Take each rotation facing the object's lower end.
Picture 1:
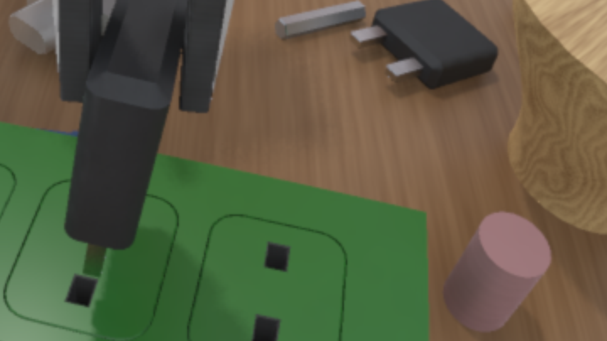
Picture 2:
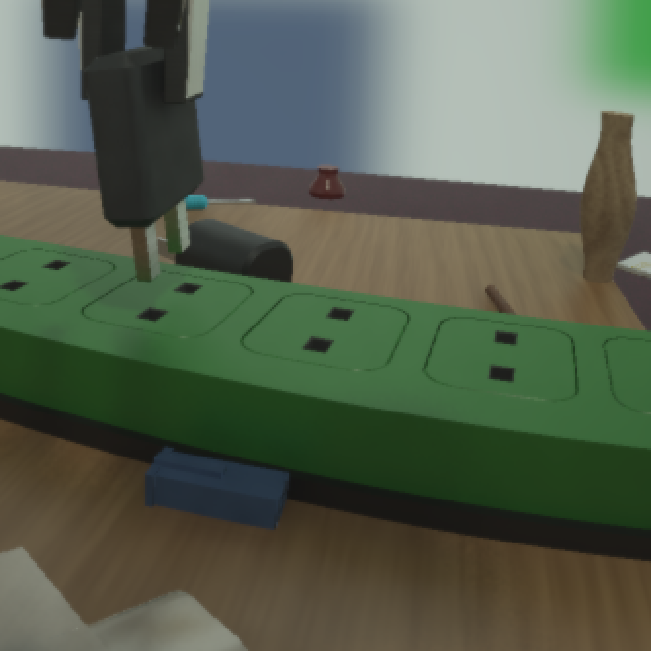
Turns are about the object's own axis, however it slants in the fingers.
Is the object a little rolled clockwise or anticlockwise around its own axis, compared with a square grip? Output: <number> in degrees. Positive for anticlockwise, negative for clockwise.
5
